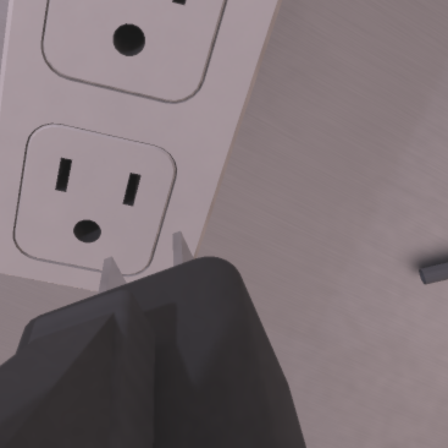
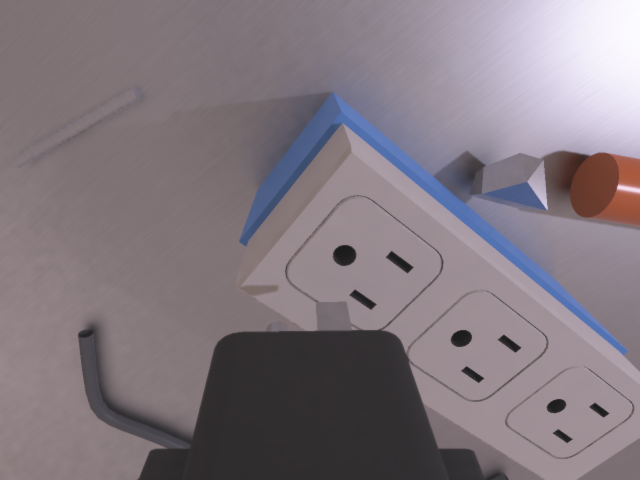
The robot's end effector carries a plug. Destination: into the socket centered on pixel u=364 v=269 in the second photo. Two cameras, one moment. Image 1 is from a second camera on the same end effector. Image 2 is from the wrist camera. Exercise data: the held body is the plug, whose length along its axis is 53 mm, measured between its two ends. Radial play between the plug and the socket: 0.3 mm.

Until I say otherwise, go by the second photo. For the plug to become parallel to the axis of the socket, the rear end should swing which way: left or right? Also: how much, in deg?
Left, 2°
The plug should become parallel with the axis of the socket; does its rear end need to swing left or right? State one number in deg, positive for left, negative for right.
2
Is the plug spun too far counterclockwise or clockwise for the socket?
Counterclockwise
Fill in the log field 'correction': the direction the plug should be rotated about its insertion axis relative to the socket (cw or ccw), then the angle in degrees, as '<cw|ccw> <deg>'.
cw 37
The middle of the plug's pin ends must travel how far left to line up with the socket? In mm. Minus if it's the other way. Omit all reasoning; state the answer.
-14
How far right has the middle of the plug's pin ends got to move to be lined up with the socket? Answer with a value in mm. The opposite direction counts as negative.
14
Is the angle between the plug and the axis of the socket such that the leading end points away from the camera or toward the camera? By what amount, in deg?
Toward, 2°
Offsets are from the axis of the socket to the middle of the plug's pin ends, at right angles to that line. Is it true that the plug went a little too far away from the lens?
Yes
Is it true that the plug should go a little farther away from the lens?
No
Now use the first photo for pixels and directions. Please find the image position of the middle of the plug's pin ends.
(161, 280)
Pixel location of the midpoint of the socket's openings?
(92, 205)
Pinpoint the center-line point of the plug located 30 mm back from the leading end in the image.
(160, 430)
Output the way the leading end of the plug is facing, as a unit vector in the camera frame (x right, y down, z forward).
[-0.03, -0.38, 0.92]
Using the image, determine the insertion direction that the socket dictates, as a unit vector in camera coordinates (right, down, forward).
[-0.02, -0.42, 0.91]
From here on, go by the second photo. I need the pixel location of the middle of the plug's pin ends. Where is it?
(305, 328)
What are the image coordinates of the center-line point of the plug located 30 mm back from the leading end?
(310, 457)
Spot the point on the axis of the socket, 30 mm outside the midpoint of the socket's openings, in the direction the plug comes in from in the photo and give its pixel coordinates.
(385, 359)
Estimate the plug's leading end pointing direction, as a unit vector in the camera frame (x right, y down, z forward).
[-0.07, -0.45, 0.89]
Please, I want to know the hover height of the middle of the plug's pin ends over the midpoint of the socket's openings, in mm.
11 mm
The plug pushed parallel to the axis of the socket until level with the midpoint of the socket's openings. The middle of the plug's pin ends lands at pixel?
(306, 300)
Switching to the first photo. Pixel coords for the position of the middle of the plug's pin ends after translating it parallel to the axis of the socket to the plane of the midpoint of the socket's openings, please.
(161, 244)
